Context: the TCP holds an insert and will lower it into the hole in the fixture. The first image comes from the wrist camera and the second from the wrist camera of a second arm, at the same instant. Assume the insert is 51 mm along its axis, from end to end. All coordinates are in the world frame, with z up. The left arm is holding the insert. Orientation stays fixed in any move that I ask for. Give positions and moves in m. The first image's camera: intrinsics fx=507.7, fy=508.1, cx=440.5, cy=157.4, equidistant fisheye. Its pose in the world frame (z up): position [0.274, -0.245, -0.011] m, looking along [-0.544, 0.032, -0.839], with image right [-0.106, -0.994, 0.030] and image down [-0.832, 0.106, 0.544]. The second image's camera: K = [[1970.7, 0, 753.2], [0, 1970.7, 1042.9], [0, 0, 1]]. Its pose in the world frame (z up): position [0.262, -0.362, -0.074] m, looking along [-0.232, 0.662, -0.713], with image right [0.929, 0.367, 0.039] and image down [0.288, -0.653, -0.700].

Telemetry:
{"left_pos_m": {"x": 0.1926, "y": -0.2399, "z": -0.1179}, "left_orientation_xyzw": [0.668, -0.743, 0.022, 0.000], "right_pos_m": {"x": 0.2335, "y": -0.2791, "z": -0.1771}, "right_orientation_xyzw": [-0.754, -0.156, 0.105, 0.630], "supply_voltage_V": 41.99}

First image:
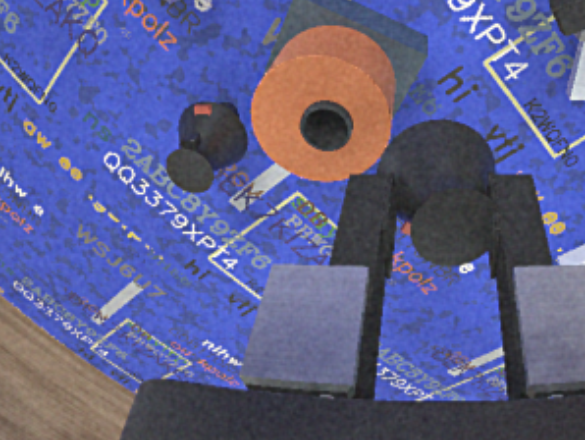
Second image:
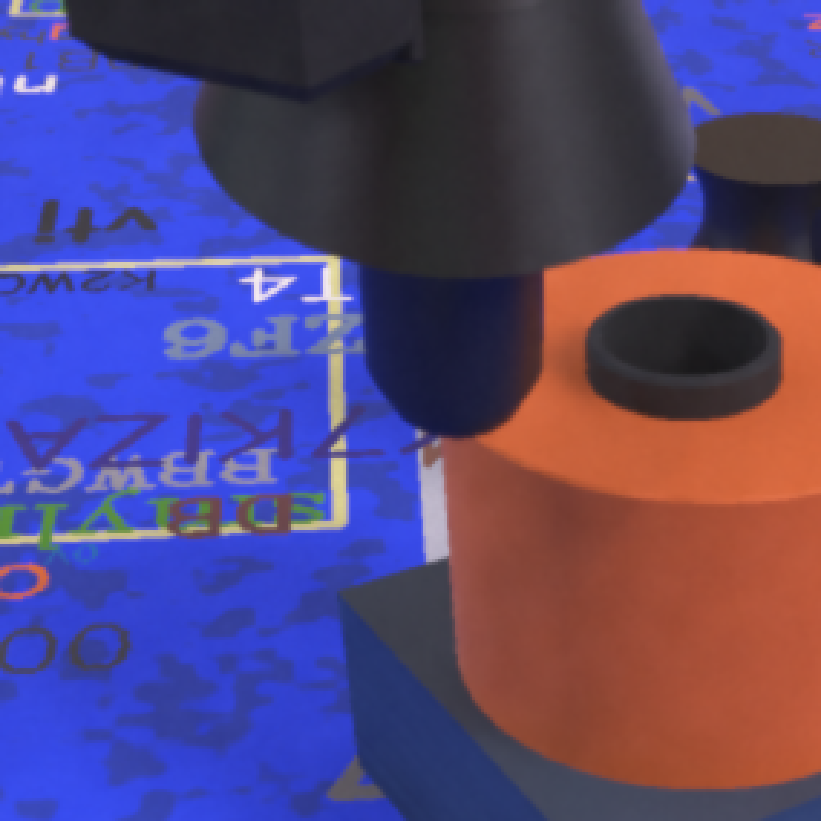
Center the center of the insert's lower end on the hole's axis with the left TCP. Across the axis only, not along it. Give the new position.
{"x": 0.1980, "y": -0.2066, "z": -0.1179}
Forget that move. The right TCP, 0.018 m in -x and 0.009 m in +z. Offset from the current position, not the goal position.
{"x": -0.0180, "y": 0.0000, "z": 0.0090}
